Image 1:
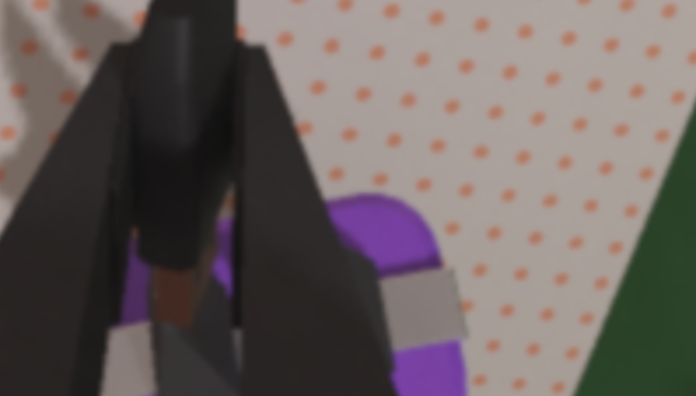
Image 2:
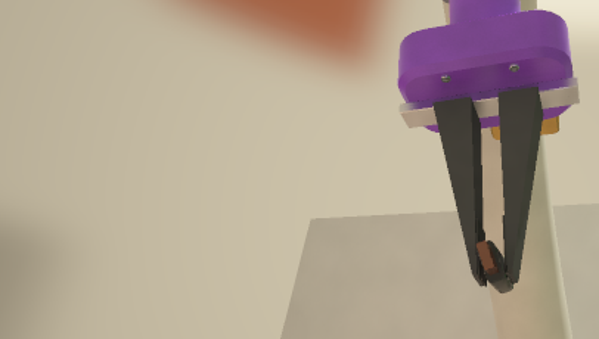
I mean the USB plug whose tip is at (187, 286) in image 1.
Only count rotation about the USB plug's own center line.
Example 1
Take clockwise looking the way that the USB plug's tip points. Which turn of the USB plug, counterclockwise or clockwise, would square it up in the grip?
Counterclockwise
